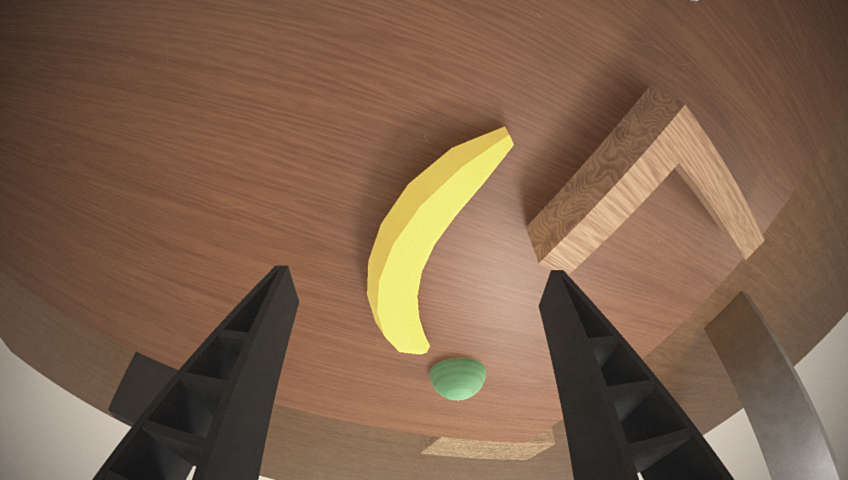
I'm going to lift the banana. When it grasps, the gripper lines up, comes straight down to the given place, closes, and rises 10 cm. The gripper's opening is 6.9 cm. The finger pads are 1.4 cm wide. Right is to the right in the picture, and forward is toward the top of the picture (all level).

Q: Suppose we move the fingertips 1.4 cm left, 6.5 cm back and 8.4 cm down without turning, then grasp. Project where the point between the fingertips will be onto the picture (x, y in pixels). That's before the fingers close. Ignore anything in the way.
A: (396, 262)

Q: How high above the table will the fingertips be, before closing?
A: 0.8 cm

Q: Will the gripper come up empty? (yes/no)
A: no
